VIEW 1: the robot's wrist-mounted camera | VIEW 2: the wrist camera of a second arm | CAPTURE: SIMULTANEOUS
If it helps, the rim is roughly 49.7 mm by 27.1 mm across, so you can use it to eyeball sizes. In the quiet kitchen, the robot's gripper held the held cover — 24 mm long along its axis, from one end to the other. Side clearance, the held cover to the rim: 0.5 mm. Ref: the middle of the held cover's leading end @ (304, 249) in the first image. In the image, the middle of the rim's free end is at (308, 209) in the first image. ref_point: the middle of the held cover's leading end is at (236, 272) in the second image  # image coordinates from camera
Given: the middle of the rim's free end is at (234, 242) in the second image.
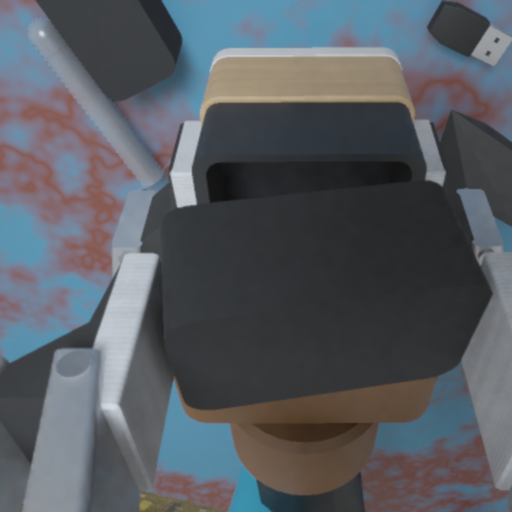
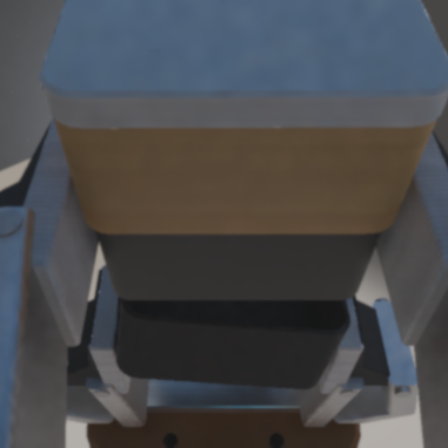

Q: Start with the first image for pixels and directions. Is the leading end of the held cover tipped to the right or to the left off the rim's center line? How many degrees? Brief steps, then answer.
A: Leading end at (304, 249)
20 mm back along its center line: (324, 333)
If it were straight, that would be at (305, 323)
The difference has a component of 18.8 px to the right
At about 5.74 px/mm, that's 18.8 / 5.74 = 3.3 mm
Its rear end leans asin(3.3 / 20) = 9° that way, so its leading end points to the left
Answer: 9° left

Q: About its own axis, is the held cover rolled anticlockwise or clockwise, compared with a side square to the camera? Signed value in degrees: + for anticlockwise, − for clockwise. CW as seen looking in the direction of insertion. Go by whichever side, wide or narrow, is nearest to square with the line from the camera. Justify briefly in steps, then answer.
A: Across its leading end, its midline runs from (169, 265) to (432, 233)
Square to the camera, that would run from (175, 280) to (436, 217)
So it's rolled about 11° clockwise
Answer: -11

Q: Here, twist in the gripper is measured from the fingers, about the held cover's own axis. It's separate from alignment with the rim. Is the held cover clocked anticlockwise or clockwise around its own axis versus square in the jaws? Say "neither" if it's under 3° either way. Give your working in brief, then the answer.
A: Across its leading end, its midline runs from (169, 265) to (432, 233)
Square in the fingers, that would run from (169, 266) to (433, 232)
So it's rolled about 1° clockwise
Answer: neither

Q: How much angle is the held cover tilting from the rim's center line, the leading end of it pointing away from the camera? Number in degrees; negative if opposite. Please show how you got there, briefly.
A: Leading end at (304, 249)
20 mm back along its center line: (324, 333)
If it were straight, that would be at (305, 323)
The difference has a component of 12.4 px further from the camera
At about 3.86 px/mm, that's 12.4 / 3.86 = 3.2 mm
Its rear end leans asin(3.2 / 20) = 9° that way, so its leading end points nearer to the camera
Answer: -9

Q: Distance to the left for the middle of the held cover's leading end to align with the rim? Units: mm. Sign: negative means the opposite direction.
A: -1.0

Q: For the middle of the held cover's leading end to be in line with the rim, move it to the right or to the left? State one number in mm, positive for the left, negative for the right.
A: -1.0

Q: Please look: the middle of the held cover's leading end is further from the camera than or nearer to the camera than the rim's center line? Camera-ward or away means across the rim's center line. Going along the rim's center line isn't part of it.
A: nearer

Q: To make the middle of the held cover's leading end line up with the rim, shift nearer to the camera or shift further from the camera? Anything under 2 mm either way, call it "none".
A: further
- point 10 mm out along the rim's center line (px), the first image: (309, 237)
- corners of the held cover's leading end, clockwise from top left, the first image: (153, 207), (451, 175), (418, 280), (181, 310)
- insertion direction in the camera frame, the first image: [0.00, -0.72, 0.70]
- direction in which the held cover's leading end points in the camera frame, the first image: [-0.17, -0.81, 0.57]
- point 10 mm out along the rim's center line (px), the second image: (233, 266)
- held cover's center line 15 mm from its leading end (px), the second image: (225, 309)
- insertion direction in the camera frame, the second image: [-0.01, -0.67, -0.74]
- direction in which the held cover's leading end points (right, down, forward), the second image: [0.16, -0.77, -0.62]
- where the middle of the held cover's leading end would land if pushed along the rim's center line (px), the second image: (238, 231)
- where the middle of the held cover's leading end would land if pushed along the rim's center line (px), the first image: (303, 198)
